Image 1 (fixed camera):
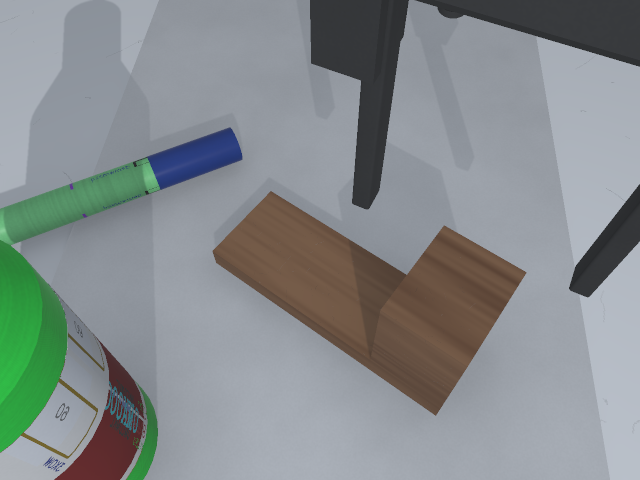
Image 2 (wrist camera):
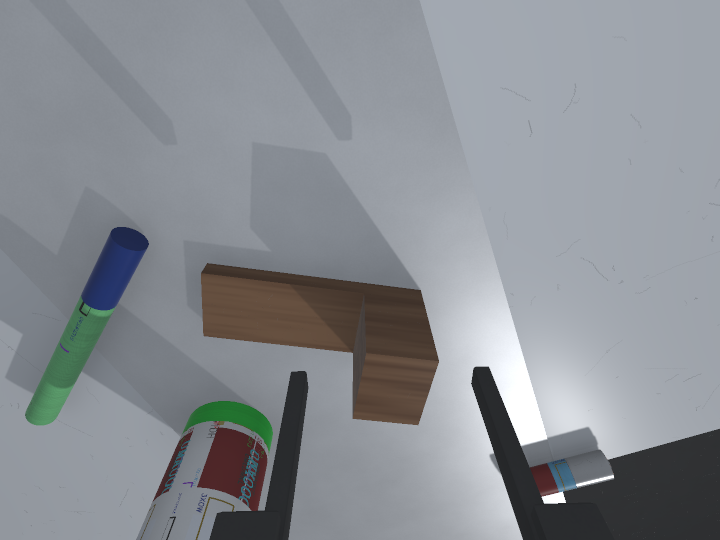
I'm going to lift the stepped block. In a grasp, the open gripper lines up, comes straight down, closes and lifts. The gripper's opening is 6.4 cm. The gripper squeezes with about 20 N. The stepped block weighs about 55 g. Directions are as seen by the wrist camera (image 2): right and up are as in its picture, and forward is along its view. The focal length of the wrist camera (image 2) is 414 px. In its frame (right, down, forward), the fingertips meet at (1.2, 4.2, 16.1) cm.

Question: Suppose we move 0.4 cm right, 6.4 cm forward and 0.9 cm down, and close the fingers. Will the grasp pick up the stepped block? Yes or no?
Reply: No

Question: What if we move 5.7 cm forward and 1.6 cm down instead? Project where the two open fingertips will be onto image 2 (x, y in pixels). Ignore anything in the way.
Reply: (321, 381) and (442, 378)

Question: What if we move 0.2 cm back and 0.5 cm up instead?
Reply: (306, 367) and (473, 363)

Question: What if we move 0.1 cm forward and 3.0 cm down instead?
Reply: (307, 455) and (471, 451)

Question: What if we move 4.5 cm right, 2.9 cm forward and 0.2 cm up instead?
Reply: (413, 358) and (552, 355)

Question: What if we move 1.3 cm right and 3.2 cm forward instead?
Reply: (343, 361) and (481, 358)

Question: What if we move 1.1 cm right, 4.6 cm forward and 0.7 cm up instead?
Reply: (341, 342) and (470, 339)

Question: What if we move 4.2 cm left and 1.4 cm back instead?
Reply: (184, 390) and (364, 385)

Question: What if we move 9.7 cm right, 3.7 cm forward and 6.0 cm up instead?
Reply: (519, 233) and (653, 229)
